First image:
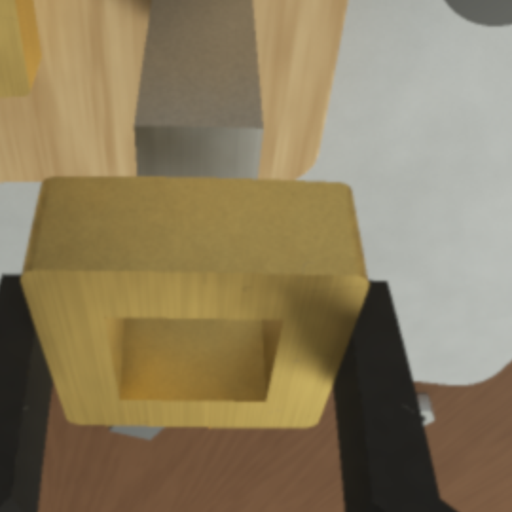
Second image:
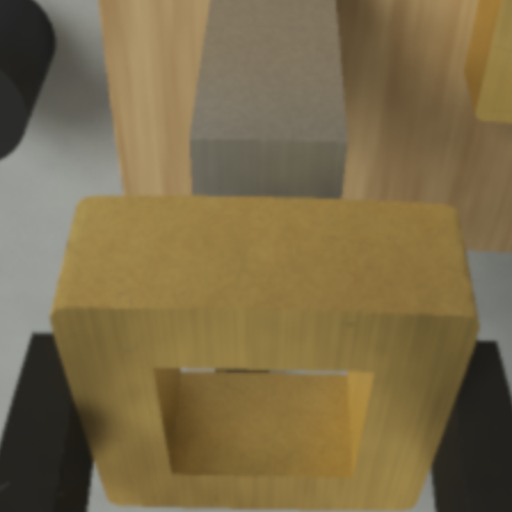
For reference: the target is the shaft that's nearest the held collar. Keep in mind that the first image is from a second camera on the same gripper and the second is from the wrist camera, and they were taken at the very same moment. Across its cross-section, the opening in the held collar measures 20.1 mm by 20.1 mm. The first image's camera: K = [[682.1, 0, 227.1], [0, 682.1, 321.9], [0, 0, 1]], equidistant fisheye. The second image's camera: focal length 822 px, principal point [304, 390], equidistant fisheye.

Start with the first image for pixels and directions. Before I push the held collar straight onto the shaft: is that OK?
Yes. It's lined up and straight, so push it straight on.
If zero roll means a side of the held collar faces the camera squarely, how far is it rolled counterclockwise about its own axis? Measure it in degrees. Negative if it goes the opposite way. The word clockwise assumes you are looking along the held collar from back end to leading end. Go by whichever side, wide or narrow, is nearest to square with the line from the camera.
0
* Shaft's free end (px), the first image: [197, 173]
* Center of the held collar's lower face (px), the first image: [194, 273]
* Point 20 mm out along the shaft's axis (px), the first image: [195, 275]
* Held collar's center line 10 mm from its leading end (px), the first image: [193, 336]
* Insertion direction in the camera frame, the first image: [-0.01, -0.83, 0.56]
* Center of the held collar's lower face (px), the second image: [265, 319]
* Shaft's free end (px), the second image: [267, 198]
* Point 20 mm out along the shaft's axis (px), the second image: [264, 321]
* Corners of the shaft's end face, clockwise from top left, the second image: [189, 139], [348, 142], [335, 251], [196, 248]
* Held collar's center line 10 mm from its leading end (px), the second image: [263, 394]
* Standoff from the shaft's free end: 19.7 mm
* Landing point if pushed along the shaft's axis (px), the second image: [267, 198]
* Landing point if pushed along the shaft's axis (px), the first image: [196, 173]
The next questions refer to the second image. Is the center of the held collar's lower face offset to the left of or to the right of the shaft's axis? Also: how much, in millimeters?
0.1 mm right
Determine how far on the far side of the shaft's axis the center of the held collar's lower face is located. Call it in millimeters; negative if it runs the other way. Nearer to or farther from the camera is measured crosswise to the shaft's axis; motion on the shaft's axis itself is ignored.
+0.1
